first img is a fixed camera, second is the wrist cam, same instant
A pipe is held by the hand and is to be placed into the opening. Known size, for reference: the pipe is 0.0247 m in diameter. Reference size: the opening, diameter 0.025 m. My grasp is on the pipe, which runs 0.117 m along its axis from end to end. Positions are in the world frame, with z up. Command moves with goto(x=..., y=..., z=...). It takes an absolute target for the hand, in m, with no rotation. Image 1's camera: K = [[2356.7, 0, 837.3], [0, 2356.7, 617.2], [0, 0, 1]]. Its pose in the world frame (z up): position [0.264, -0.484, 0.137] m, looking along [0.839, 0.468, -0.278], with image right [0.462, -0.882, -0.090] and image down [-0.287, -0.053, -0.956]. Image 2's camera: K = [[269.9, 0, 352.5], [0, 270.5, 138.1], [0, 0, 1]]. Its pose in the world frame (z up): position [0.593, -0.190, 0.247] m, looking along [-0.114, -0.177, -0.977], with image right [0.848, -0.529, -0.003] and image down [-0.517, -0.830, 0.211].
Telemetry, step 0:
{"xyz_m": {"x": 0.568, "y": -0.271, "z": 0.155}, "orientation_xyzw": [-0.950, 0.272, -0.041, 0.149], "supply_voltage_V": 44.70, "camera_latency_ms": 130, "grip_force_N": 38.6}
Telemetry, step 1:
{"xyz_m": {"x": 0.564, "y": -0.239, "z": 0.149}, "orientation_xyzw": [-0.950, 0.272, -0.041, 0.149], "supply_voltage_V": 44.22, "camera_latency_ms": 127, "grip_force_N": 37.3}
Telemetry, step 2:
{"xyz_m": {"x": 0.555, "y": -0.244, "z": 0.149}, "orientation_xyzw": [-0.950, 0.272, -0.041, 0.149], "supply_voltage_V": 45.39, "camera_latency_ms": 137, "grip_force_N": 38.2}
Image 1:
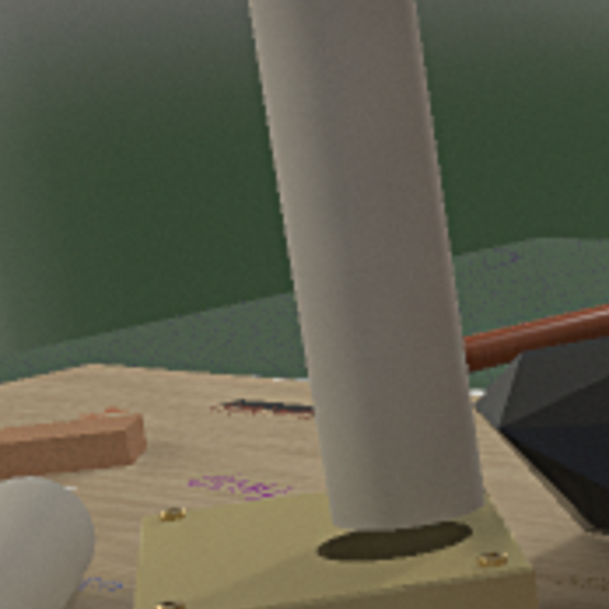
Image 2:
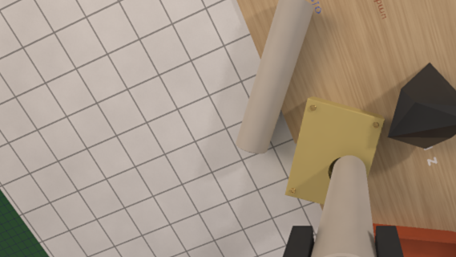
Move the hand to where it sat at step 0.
goto(x=0.568, y=-0.271, z=0.155)
